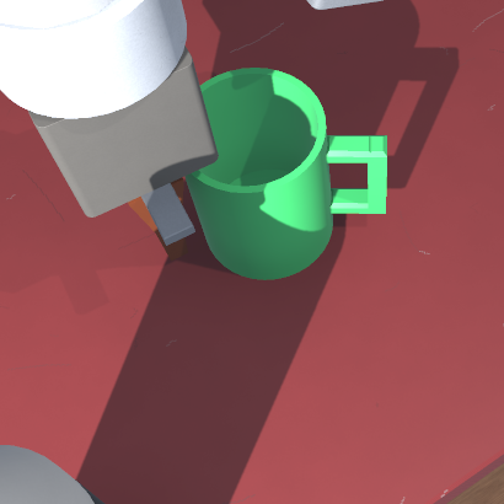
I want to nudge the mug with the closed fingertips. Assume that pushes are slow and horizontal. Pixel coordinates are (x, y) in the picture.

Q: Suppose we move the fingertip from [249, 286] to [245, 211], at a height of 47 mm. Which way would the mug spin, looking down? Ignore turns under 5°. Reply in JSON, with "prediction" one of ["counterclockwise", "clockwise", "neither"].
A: {"prediction": "clockwise"}
